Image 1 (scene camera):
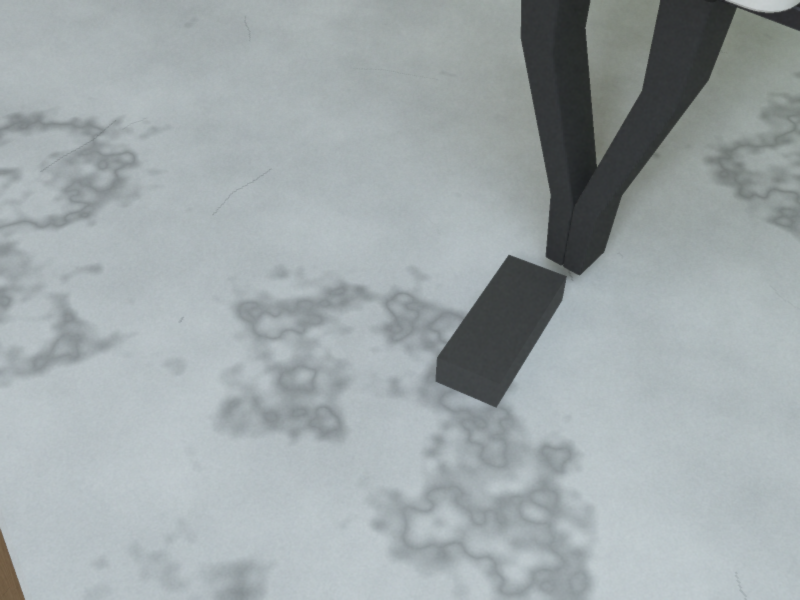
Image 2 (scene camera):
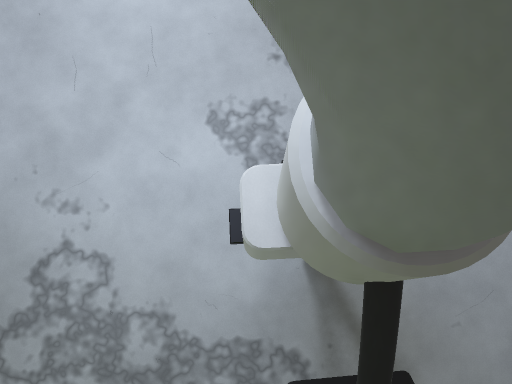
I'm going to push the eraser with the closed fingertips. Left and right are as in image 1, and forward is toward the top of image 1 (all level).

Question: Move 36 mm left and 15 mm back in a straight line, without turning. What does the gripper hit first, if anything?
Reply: The eraser
